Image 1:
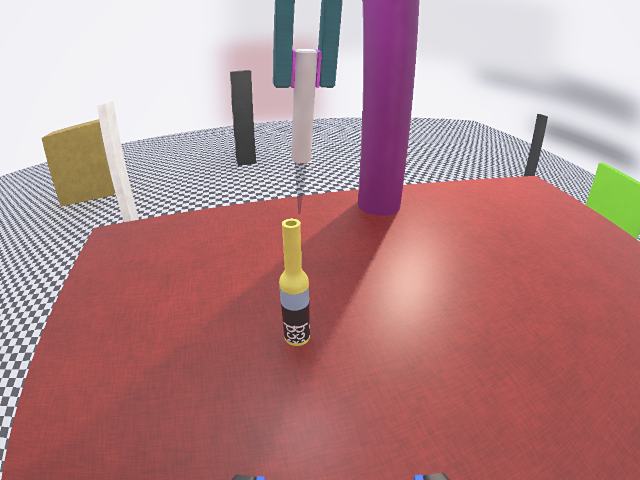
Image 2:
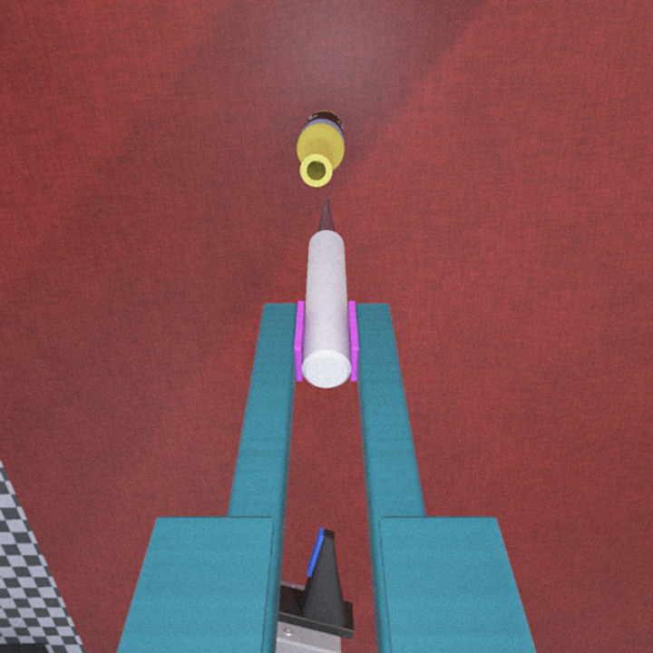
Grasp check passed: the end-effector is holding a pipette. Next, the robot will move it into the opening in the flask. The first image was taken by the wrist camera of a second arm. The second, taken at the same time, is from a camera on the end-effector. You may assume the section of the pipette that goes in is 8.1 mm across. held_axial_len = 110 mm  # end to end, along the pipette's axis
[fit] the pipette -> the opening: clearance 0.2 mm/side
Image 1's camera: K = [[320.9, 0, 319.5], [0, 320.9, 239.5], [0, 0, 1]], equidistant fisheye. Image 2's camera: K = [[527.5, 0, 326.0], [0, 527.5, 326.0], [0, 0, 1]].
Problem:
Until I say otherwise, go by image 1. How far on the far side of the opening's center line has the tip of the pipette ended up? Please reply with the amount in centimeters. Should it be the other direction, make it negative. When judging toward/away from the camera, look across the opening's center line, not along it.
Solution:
-0.87
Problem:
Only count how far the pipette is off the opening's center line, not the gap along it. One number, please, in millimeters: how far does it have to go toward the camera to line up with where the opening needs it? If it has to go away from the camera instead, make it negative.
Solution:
-8.7 mm
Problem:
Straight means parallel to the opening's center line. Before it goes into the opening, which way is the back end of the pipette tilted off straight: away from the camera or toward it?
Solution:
The back end is tilted 8° toward the camera.
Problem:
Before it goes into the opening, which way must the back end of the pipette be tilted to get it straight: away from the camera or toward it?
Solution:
The back end must be tilted 8° away from the camera.
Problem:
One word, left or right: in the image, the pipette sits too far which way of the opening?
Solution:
right
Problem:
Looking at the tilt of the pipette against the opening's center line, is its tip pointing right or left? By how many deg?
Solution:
3° left
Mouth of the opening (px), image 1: (291, 223)
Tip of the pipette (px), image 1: (299, 213)
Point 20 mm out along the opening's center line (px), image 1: (290, 198)
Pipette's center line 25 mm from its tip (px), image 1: (300, 182)
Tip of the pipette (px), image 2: (326, 199)
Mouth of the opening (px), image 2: (316, 170)
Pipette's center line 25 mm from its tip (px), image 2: (326, 225)
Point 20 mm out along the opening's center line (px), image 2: (314, 180)
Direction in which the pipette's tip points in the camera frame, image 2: [0.00, -0.59, 0.81]
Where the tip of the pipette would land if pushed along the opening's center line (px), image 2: (327, 192)
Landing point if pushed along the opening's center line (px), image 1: (299, 228)
